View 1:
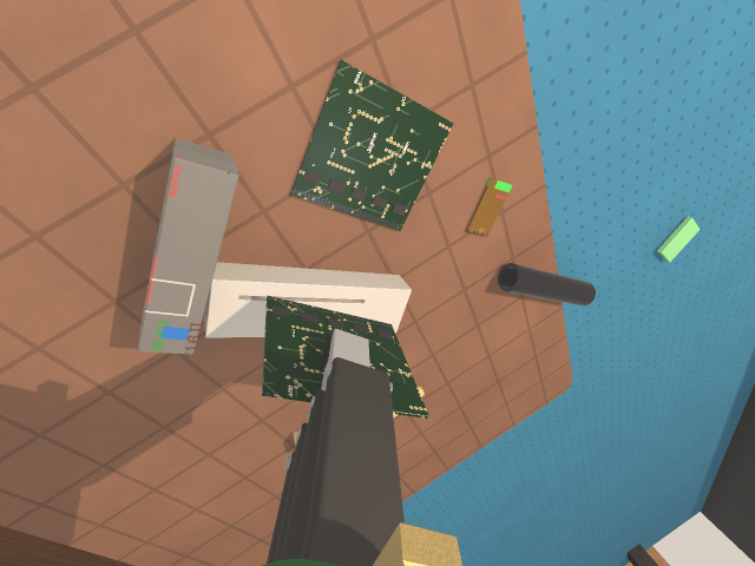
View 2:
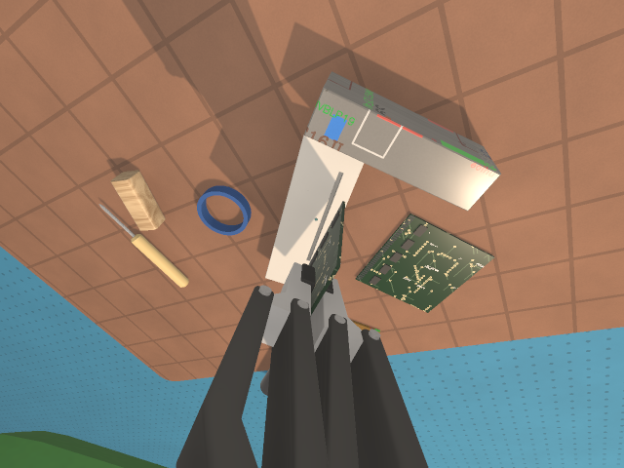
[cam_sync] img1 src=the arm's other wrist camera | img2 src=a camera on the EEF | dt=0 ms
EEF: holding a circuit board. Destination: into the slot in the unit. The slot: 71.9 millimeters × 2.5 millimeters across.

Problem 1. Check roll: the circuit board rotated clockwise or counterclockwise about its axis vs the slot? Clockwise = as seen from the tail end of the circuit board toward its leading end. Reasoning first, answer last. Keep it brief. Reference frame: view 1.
Across its leading end, its midline runs from (269, 297) to (388, 324)
Matched to the slot, that would run from (268, 303) to (391, 318)
So it's rolled about 7° clockwise
So: Clockwise
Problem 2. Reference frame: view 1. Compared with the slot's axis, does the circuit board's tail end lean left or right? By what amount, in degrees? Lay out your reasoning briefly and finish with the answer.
Leading end at (332, 311)
10 mm back along its center line: (335, 322)
If it were straight, that would be at (338, 322)
The difference has a component of 3.0 px left
At about 1.94 px/mm, that's 3.0 / 1.94 = 1.5 mm
Its tail end leans asin(1.5 / 10) = 9° that way, so its leading end points right
So: Left, 9 deg
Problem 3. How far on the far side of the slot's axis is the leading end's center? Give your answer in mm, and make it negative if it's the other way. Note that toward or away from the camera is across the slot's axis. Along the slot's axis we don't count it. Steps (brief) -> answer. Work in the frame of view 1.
View 1: leading end at (332, 311), slot at (306, 300)
View 2: leading end at (318, 249), slot at (322, 221)
Let g be the gap along the axis, d the offset away from view 1's camera, and s the offset to the right in view 1
s ≈ 10.3 mm
In view 1 it looks 11.4 mm out along the axis: 0.59 g + 0.81 d - 0.03 s = 11.4
In view 2 it looks 1.0 mm across the axis (right is positive): -0.89 d + 0.45 s = 1.0
Solving: g = 14.2 mm, d = 4.1 mm
So: 4.1
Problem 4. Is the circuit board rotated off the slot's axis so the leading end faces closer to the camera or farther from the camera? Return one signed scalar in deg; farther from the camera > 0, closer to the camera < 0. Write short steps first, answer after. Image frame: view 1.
Leading end at (332, 311)
10 mm back along its center line: (335, 322)
If it were straight, that would be at (338, 322)
The difference has a component of 1.3 px closer to the camera
At about 1.46 px/mm, that's 1.3 / 1.46 = 0.9 mm
Its tail end leans asin(0.9 / 10) = 5° that way, so its leading end points farther from the camera
So: 5
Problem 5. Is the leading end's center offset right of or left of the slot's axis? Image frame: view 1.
Right
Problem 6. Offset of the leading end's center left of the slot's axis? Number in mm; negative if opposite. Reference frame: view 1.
-10.3
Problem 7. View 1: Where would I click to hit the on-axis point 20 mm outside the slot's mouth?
(315, 320)
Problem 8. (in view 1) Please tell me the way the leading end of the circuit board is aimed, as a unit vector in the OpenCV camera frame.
[-0.21, -0.50, 0.84]
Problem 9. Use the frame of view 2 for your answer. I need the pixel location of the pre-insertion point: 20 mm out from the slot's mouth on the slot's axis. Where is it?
(318, 241)
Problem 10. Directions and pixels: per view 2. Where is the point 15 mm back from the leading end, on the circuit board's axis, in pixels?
(315, 262)
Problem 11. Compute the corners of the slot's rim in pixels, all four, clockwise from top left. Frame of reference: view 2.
(338, 172), (342, 174), (309, 260), (306, 259)
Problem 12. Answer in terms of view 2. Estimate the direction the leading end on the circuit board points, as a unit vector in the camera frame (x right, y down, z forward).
[0.12, -0.46, 0.88]
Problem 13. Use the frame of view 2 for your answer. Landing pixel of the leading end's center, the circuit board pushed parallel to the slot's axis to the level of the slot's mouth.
(321, 235)
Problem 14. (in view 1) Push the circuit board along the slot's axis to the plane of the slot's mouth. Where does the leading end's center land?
(325, 297)
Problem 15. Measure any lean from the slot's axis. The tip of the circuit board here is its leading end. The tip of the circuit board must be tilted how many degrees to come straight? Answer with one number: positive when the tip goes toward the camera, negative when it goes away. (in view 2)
+10°
